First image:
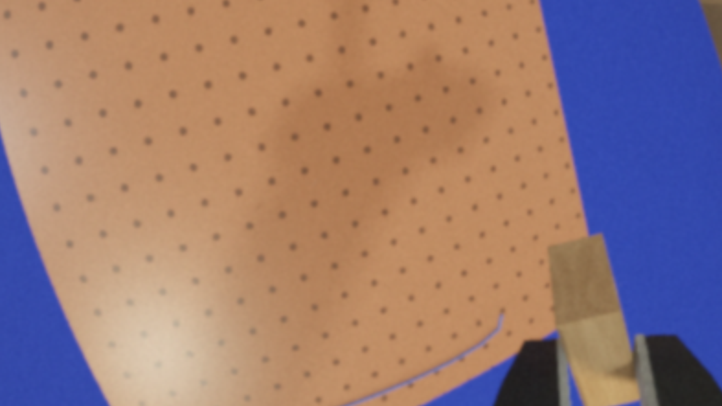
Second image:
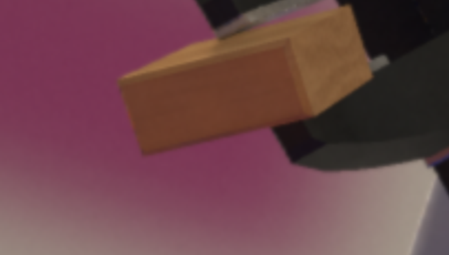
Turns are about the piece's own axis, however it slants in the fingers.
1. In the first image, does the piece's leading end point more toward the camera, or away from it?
Away
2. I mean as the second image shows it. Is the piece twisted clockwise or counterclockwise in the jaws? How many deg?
15 deg clockwise
